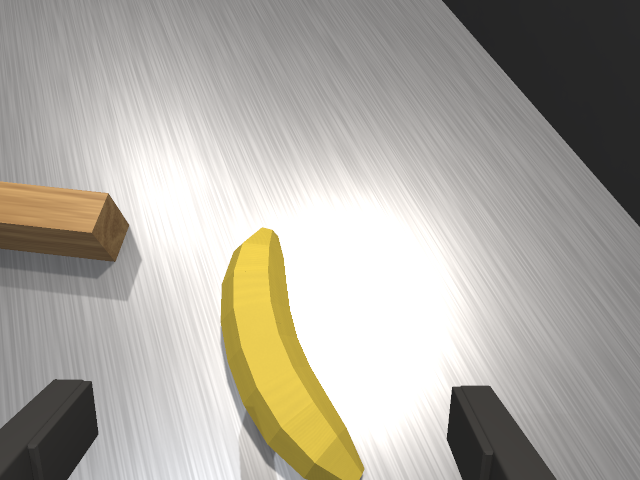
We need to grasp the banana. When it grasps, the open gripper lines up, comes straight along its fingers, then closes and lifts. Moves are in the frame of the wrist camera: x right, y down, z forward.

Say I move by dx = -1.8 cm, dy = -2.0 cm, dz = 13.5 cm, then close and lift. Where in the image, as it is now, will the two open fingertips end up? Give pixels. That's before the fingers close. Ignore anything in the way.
(185, 277) and (342, 279)

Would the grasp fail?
No.

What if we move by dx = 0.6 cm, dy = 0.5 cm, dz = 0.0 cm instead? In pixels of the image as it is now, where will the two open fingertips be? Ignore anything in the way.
(121, 429) and (474, 434)

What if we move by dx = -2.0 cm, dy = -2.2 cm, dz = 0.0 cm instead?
(13, 313) and (365, 319)

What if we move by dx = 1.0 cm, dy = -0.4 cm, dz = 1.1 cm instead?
(154, 377) and (475, 382)

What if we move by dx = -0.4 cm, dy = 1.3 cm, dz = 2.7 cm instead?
(128, 418) and (411, 422)

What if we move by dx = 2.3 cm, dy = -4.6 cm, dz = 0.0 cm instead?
(194, 213) and (546, 219)

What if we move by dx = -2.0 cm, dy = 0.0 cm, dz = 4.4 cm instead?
(100, 359) and (352, 363)
